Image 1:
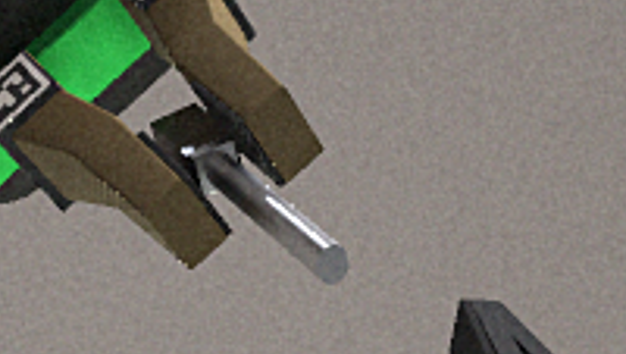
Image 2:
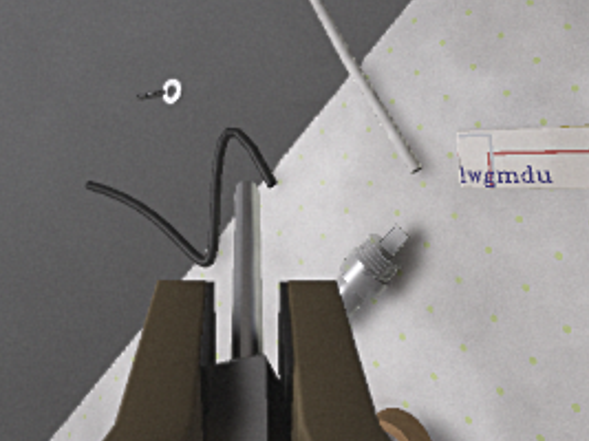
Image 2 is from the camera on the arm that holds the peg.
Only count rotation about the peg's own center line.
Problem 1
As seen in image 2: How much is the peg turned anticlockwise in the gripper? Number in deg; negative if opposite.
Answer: +19.7
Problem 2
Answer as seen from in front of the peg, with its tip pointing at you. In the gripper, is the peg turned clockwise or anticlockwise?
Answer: clockwise
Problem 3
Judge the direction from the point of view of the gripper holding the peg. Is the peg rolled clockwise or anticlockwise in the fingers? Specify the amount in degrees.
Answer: anticlockwise, 19.7°
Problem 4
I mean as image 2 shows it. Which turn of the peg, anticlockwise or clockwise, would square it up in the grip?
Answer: clockwise
